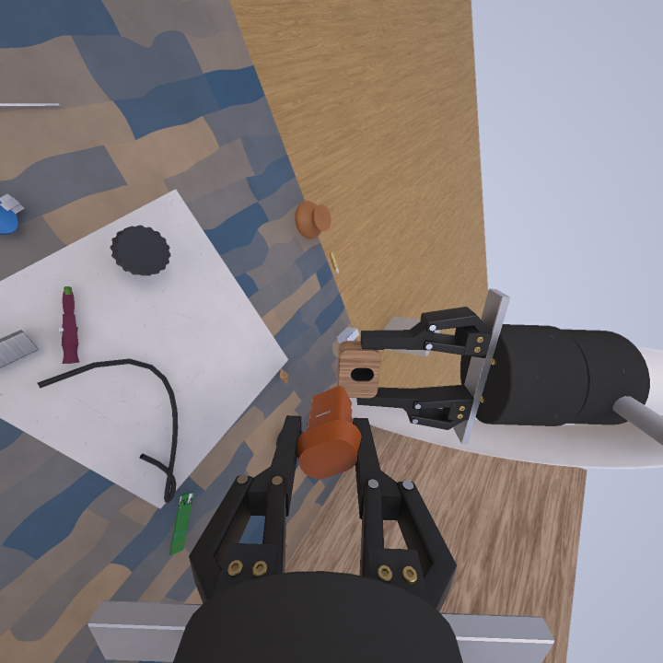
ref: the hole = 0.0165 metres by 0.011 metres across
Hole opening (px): (362, 374)
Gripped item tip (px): (332, 392)
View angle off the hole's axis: 33°
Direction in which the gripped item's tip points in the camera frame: [0.05, -0.32, 0.95]
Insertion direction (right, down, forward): [0.02, -0.41, 0.91]
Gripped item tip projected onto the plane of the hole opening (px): (332, 379)
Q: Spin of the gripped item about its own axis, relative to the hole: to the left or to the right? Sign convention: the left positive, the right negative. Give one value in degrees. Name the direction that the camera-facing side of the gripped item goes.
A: 28
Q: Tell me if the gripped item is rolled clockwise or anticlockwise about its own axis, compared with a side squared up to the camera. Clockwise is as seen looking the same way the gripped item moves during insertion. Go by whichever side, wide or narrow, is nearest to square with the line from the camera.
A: Anticlockwise
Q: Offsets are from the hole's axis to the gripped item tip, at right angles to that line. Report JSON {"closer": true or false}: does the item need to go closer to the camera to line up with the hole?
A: {"closer": true}
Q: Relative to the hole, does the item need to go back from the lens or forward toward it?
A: Forward toward the lens, 2.2 mm.
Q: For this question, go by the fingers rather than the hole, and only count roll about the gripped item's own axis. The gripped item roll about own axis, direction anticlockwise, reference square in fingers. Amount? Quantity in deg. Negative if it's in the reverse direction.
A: 28
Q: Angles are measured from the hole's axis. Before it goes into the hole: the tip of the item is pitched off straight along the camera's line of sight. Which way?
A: Away from the lens
